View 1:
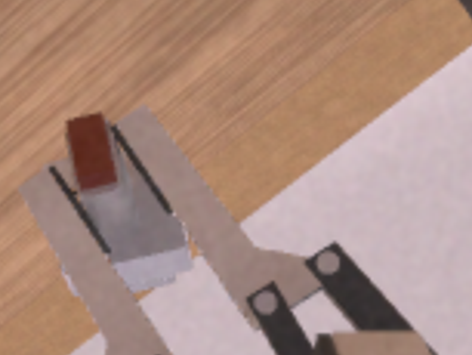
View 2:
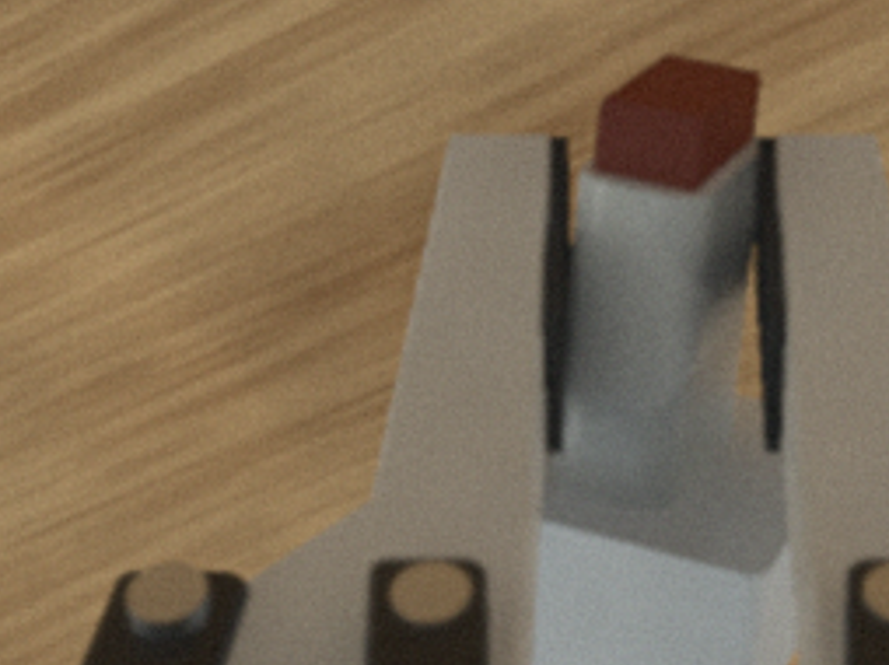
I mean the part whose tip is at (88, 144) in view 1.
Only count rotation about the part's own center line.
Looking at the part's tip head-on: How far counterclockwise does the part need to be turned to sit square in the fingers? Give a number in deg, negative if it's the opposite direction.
+19

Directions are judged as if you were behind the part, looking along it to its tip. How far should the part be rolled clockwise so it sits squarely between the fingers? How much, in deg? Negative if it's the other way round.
+19

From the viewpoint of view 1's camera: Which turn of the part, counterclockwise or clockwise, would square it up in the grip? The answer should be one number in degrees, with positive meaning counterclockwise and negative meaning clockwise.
+19
